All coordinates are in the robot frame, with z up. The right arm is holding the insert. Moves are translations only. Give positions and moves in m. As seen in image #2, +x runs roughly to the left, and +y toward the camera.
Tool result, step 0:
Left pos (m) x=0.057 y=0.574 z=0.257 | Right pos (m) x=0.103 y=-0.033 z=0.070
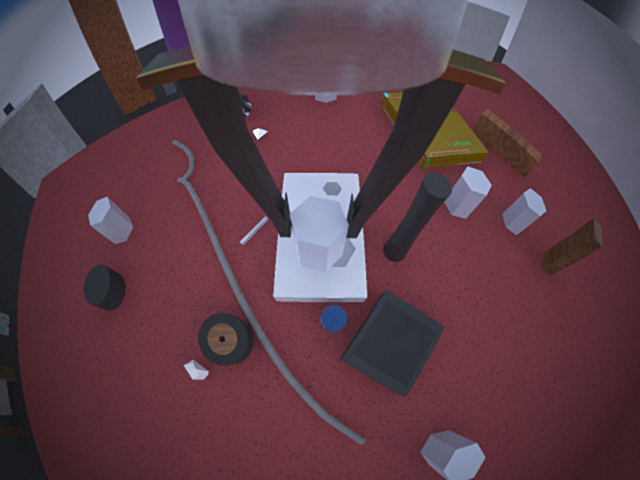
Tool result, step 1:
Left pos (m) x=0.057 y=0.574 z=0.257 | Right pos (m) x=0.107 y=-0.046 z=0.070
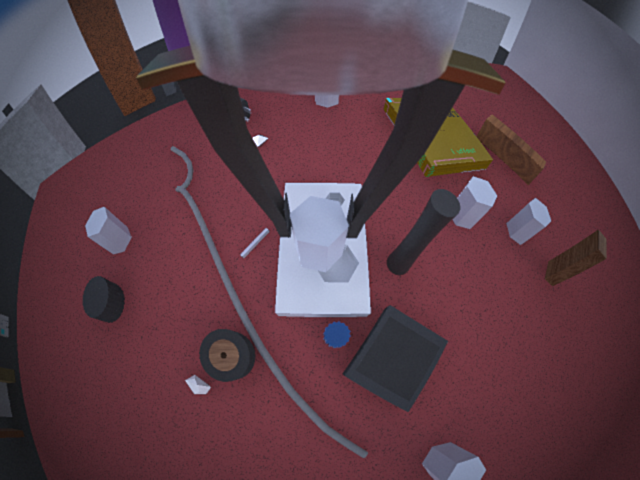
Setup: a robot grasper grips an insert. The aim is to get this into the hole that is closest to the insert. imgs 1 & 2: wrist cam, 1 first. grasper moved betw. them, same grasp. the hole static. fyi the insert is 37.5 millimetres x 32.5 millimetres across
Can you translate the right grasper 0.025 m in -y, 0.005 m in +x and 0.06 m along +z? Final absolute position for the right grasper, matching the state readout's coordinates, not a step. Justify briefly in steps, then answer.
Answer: Now at x=0.107 y=-0.046 z=0.070
Move by x=0.005 y=-0.025 z=0.060
x: 0.107 + 0.005 = 0.112
y: -0.046 - 0.025 = -0.071
z: 0.070 + 0.060 = 0.130
Answer: x=0.112 y=-0.071 z=0.130
